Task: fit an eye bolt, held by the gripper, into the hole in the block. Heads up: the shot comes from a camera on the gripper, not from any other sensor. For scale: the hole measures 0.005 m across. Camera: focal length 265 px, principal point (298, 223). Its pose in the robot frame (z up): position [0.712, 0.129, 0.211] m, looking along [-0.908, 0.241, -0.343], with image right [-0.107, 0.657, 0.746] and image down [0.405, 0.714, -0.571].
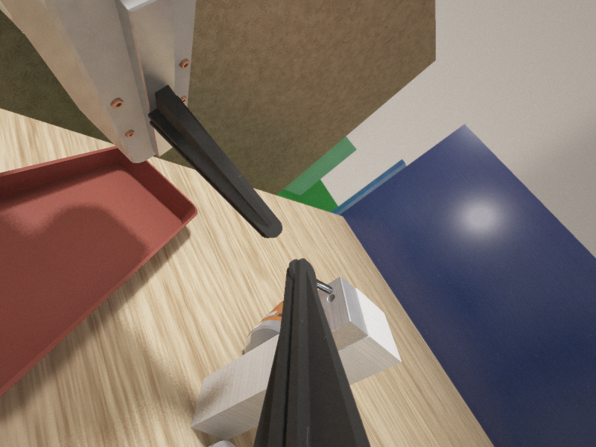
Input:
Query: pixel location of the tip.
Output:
(330, 290)

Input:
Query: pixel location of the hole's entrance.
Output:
(330, 297)

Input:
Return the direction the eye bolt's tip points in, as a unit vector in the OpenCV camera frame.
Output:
[0.59, 0.44, 0.67]

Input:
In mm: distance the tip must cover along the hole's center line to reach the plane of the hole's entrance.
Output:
6.5 mm

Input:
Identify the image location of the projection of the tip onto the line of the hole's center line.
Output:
(323, 291)

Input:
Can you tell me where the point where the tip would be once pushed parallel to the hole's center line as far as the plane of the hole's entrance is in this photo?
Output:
(337, 296)

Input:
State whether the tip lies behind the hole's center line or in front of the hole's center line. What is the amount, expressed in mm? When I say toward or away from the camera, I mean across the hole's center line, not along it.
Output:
In front, 3.5 mm

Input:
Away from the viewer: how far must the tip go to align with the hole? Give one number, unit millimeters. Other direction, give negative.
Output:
3.5

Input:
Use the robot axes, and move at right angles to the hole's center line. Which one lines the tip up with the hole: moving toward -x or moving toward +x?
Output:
-x

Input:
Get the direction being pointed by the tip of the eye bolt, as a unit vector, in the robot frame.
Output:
[-0.50, 0.87, -0.04]

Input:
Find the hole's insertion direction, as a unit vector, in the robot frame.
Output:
[-0.19, 0.98, 0.00]

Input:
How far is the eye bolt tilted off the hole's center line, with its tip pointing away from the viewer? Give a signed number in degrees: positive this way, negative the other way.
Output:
18

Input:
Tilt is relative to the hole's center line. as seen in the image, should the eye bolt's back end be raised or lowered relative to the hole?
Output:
it should be raised.

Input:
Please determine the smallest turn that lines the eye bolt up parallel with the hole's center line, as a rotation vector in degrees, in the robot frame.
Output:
[2, 0, -19]
